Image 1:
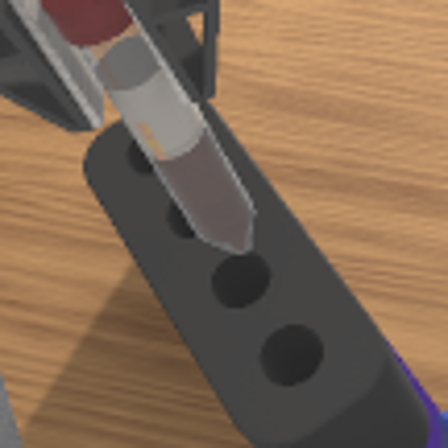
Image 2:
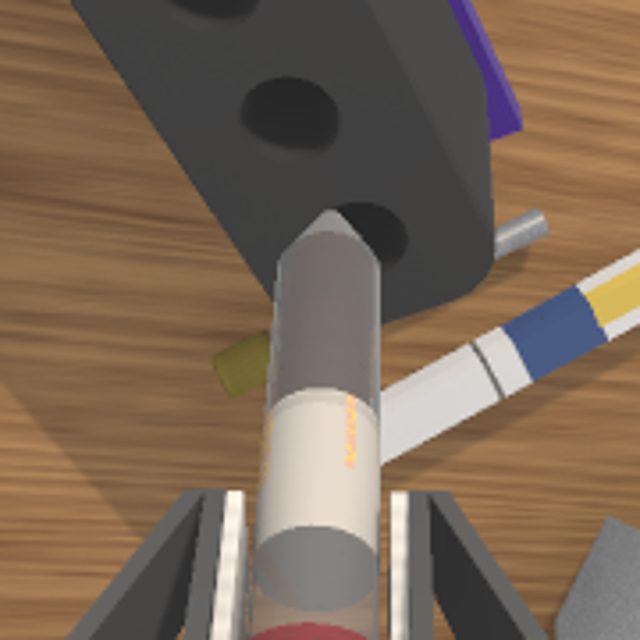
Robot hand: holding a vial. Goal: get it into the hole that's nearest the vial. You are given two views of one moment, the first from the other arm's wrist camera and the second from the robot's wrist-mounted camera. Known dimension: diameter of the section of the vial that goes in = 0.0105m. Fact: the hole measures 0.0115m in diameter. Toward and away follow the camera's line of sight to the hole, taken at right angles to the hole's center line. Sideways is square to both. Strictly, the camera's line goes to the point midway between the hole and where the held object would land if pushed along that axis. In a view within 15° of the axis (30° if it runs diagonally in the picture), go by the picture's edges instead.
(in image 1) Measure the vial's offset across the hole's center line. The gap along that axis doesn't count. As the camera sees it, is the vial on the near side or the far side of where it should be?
the near side
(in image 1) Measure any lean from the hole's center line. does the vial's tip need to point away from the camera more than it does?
yes
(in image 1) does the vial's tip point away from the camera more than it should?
no
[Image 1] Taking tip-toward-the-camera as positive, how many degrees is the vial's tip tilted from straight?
3 degrees
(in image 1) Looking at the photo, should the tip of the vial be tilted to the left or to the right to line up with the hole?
To the right.
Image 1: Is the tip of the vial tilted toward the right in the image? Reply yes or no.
no
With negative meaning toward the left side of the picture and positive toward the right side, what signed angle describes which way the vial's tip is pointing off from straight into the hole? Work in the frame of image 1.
-2°
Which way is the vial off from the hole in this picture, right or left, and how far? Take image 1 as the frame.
Right, 3.4 mm
